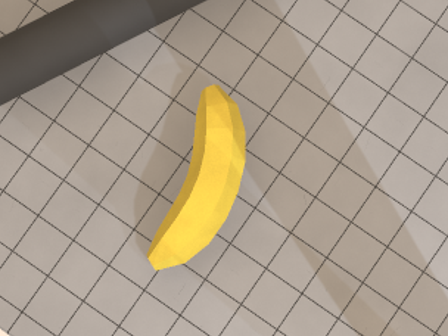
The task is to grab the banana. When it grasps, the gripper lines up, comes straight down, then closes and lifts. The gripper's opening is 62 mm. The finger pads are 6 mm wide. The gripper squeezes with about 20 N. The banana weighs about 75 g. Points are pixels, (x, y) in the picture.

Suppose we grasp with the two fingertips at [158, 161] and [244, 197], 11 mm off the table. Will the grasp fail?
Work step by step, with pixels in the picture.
Way in: clear.
The fingers overlap it by 20 mm from their tips.
Width at the pads: 35 mm
Once gripped, the pads press on it about 5° from head-on.
Weight: about 75 g
Center of mass: [205, 180], 5 mm horizontally from the middle of where it's gripped
The pads can hold that.
Answer: No
